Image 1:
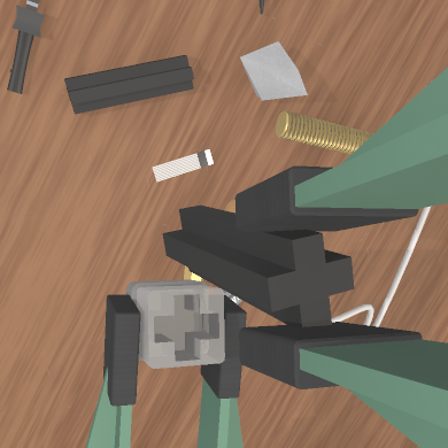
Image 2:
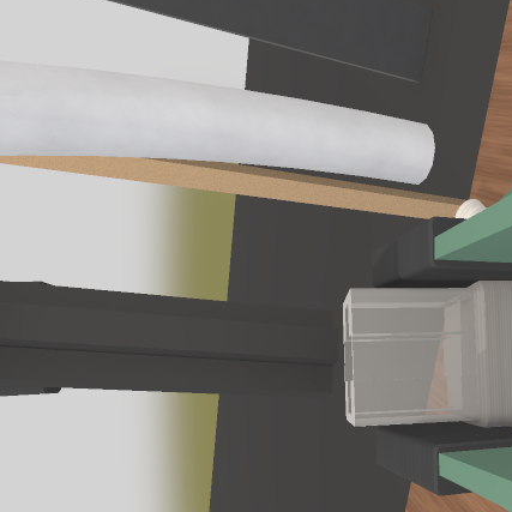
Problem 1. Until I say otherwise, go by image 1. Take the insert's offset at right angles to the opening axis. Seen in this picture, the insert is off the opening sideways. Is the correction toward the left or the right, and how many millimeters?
Toward the left, 2.1 mm

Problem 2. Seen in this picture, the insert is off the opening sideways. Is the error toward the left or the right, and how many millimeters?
Toward the right, 2.1 mm

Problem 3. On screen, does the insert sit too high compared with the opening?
Yes

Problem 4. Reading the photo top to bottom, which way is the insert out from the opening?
Toward the top

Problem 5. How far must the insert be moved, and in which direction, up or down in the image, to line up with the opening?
30.5 mm down

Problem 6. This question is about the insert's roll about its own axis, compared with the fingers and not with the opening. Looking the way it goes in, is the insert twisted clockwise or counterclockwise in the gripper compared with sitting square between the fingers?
It's twisted counterclockwise in the gripper.

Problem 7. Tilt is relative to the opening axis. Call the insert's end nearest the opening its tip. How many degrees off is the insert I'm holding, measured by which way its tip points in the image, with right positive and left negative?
-5°

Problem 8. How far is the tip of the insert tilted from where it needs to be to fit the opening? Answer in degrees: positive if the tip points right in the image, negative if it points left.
-5°

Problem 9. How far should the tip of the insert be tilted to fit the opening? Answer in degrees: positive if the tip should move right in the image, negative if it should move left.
+5°

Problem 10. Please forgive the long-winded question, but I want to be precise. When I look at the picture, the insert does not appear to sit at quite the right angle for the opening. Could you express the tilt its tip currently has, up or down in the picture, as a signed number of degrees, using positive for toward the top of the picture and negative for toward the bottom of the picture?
+9°

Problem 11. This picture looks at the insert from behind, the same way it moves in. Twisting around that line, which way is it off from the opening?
Counterclockwise.

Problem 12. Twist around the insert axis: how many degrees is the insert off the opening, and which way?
11°, counterclockwise
